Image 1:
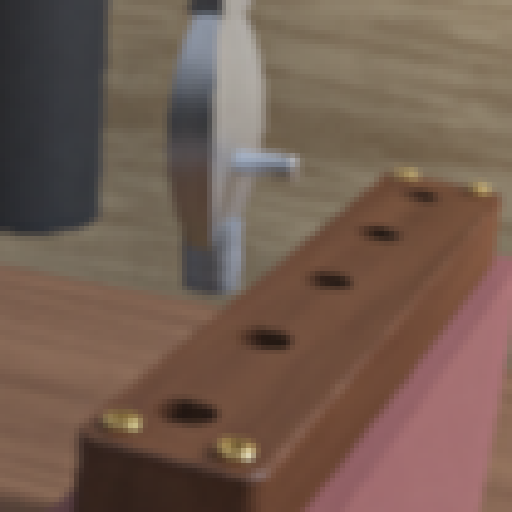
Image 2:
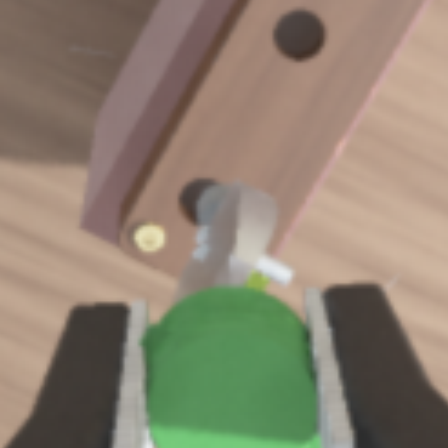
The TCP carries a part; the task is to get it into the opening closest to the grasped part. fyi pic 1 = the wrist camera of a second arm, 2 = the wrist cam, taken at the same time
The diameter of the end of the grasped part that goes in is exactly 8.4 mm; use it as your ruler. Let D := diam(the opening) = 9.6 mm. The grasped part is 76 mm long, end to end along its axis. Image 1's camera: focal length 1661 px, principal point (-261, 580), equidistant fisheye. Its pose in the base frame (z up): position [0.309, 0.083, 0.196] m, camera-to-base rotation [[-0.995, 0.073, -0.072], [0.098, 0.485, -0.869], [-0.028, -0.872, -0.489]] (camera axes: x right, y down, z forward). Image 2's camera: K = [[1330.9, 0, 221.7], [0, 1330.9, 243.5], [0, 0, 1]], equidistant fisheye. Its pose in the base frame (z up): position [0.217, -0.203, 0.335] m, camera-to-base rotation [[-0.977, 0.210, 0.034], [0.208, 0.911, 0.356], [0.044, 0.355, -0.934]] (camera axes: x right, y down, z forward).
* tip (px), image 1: (209, 286)
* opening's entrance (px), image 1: (186, 411)
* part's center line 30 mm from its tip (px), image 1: (218, 79)
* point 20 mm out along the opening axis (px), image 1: (197, 280)
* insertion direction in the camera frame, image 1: [0.03, 0.87, 0.49]
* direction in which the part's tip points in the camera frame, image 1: [0.06, 0.88, 0.47]
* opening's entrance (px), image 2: (203, 202)
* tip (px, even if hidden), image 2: (222, 206)
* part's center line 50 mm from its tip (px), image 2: (228, 322)
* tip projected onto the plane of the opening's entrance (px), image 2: (218, 175)
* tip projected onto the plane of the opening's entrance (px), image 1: (199, 398)
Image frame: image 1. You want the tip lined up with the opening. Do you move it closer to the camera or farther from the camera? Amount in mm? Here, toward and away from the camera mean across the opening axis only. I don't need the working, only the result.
closer, 5.7 mm
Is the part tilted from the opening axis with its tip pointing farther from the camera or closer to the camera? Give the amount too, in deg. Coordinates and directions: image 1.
closer, 0.4°
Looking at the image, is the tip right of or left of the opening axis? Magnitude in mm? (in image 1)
right, 1.8 mm
